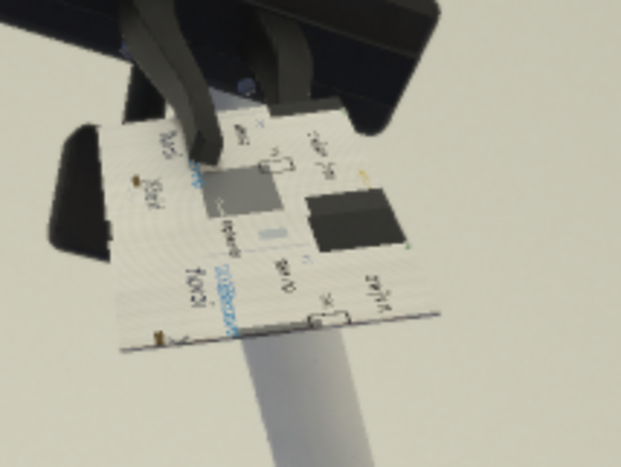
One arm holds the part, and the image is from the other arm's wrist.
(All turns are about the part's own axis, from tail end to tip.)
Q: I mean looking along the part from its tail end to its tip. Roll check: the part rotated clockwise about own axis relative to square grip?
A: yes
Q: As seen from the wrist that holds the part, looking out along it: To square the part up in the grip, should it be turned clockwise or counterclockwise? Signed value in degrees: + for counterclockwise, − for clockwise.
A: 22
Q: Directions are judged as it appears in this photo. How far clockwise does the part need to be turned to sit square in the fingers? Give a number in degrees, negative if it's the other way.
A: 22
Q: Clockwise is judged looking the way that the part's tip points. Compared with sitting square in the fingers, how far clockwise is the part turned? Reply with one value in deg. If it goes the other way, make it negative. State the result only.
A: 22
